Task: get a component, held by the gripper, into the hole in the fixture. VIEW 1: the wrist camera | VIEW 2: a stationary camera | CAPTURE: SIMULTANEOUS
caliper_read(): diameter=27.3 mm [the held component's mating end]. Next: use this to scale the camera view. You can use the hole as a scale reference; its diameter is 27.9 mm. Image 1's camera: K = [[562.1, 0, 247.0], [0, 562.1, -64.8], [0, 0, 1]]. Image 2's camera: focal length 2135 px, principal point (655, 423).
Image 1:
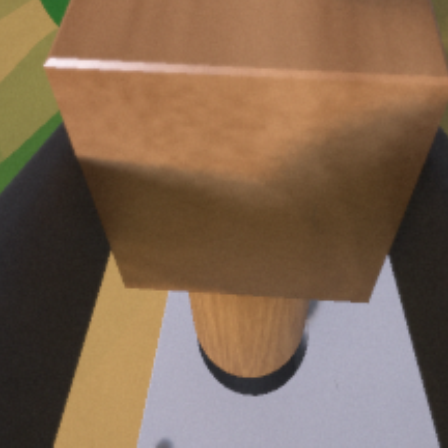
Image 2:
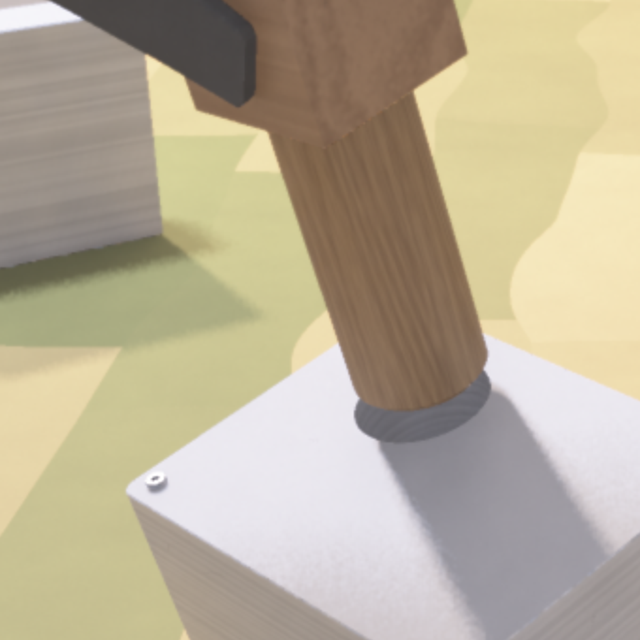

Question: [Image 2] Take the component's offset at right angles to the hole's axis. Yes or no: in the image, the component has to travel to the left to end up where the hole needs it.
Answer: Yes

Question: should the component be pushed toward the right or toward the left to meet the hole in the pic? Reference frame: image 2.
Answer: toward the left

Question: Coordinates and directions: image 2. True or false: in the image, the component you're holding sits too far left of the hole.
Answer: False
